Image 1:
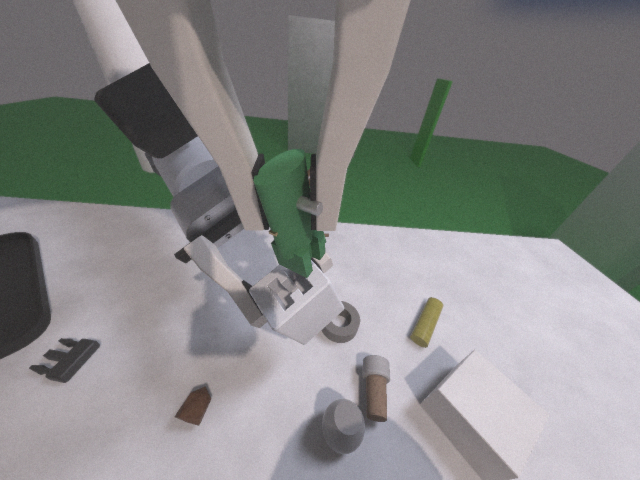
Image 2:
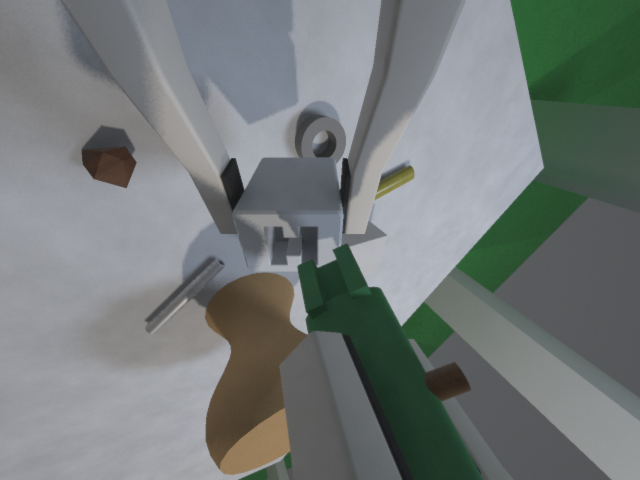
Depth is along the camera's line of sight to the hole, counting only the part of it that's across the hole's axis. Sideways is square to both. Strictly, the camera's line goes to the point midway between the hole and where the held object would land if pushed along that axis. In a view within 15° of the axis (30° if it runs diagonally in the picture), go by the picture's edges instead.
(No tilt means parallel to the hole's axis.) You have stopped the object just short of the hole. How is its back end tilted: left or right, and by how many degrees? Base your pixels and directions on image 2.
Right, 12°

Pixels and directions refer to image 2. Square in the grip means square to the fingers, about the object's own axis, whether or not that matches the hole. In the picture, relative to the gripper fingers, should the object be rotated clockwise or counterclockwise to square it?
It should be rotated counterclockwise.

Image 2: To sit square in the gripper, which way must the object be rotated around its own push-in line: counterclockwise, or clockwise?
It must be rotated counterclockwise, by 31 degrees.

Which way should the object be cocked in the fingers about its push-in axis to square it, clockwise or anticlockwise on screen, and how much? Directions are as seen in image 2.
anticlockwise, 31°

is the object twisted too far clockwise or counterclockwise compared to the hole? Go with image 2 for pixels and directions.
counterclockwise

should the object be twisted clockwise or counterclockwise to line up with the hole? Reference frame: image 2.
clockwise

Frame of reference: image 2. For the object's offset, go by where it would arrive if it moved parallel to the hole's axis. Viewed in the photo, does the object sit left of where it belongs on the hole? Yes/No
No

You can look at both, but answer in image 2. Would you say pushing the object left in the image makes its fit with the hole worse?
No

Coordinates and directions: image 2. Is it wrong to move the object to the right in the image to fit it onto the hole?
Yes

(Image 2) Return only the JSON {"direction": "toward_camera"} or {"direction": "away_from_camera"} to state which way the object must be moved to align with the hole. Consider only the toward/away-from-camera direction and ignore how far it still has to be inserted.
{"direction": "away_from_camera"}

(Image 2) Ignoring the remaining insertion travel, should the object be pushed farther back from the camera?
Yes.
